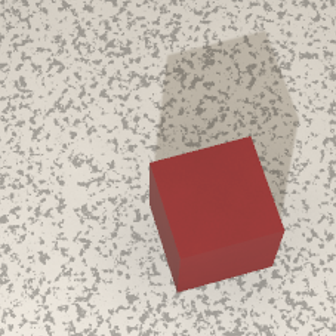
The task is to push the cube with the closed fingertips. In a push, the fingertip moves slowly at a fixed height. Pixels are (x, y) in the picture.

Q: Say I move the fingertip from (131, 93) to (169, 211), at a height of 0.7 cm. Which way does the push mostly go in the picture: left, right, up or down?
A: down

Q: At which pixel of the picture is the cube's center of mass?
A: (213, 216)

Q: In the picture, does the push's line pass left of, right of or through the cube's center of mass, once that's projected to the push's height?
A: Left of it

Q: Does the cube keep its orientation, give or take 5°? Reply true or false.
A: false
